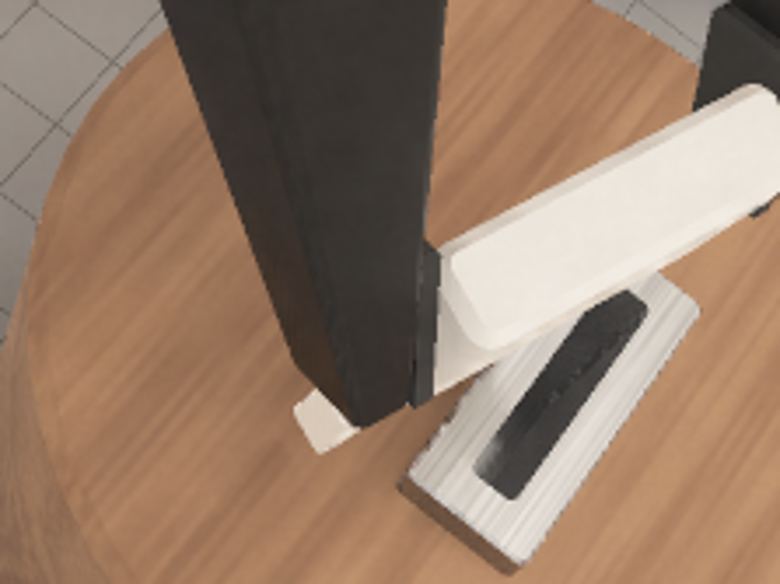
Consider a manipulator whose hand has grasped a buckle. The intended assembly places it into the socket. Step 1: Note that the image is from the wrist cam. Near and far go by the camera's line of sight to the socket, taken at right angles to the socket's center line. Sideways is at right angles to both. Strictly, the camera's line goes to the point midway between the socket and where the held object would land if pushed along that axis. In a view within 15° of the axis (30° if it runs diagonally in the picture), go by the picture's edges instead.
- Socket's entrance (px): x=563, y=386
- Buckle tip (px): x=412, y=373
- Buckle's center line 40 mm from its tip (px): x=597, y=234
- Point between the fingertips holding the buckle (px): x=563, y=275
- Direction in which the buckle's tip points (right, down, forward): [-0.30, 0.16, 0.94]
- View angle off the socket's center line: 33°
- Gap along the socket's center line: 4 mm
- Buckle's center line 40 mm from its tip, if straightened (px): x=590, y=163
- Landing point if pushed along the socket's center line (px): x=399, y=388
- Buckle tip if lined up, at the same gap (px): x=579, y=372
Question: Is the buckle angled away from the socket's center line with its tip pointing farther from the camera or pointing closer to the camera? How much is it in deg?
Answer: Farther, 6°
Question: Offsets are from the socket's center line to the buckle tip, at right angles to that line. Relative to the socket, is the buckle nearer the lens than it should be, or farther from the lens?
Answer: Nearer
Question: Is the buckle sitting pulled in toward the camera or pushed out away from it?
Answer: Pulled in toward the camera, 13 mm.
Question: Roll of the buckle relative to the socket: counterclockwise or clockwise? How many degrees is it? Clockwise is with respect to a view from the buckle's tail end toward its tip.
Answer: Clockwise, 21°
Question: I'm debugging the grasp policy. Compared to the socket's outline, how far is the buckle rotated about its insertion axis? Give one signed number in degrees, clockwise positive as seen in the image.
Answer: 21°
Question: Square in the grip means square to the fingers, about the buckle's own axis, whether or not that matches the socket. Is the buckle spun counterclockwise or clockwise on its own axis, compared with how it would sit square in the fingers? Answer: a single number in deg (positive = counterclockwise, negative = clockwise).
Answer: 0
